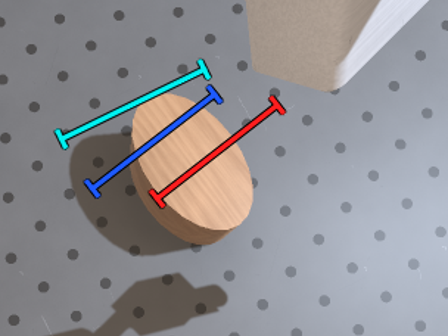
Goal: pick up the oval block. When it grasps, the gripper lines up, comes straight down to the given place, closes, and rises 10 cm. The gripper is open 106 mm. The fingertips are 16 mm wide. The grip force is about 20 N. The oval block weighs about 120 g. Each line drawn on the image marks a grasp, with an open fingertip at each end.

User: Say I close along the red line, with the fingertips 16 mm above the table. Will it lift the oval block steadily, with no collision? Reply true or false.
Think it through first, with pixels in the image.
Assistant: Open fingertips: (157, 198) and (277, 105)
Way in: a finger hits the oval block at (168, 194).
Answer: false
